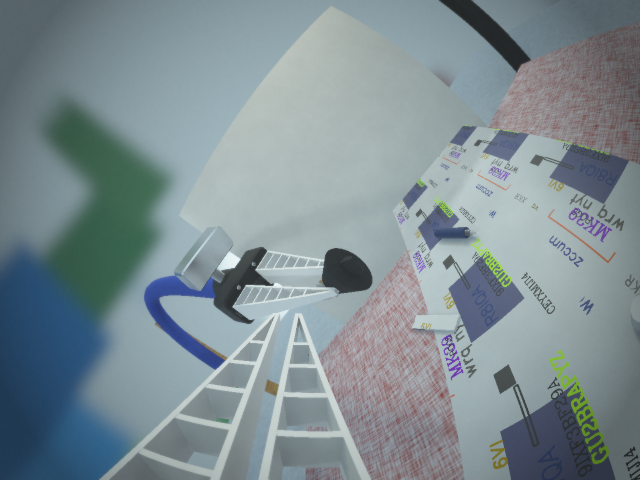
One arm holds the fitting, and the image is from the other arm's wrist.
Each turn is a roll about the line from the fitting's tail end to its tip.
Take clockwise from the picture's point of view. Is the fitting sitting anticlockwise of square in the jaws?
no
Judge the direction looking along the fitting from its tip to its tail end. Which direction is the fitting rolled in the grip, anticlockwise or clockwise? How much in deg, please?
8 degrees clockwise
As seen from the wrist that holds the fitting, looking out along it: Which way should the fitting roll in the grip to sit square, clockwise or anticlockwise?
clockwise
